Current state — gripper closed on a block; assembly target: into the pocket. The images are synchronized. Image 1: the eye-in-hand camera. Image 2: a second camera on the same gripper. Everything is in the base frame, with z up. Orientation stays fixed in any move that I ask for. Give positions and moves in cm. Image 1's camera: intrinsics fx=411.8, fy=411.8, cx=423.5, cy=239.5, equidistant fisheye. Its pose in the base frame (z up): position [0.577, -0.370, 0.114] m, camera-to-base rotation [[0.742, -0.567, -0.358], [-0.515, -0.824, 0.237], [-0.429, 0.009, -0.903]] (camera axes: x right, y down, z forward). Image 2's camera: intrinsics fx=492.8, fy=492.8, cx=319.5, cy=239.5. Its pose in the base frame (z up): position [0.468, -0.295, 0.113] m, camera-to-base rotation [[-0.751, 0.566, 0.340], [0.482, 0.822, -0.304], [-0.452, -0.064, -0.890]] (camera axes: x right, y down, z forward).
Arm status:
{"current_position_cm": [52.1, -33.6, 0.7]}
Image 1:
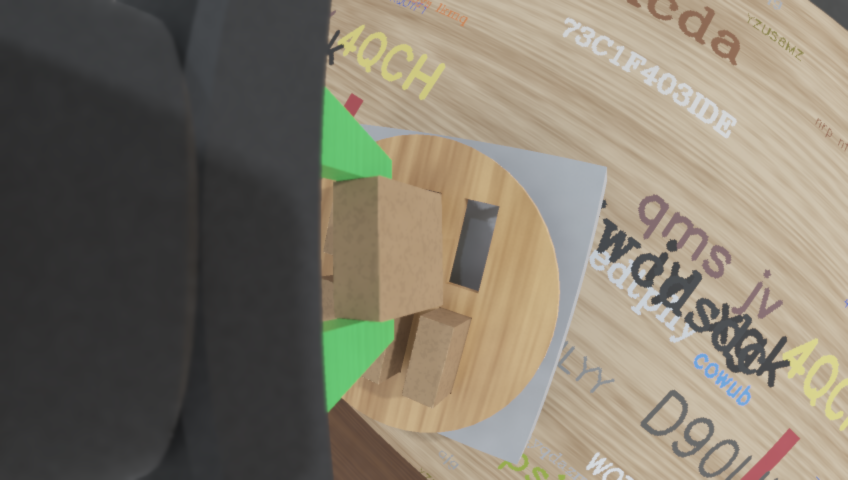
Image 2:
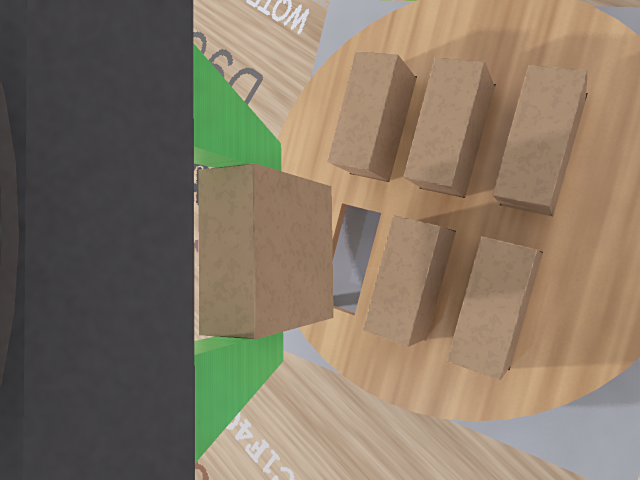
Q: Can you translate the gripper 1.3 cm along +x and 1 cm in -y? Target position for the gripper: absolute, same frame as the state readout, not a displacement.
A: [53.4, -34.6, 0.7]
